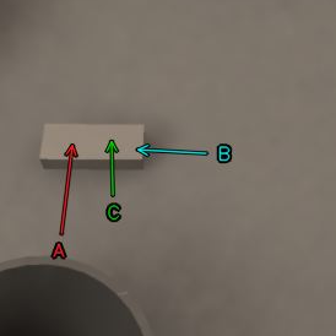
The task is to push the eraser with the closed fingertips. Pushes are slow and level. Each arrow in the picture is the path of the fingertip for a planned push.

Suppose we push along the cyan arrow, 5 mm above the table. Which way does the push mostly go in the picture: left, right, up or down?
left

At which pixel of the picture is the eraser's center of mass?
[94, 146]

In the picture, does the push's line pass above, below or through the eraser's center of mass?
Through it

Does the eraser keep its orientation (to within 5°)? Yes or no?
Yes
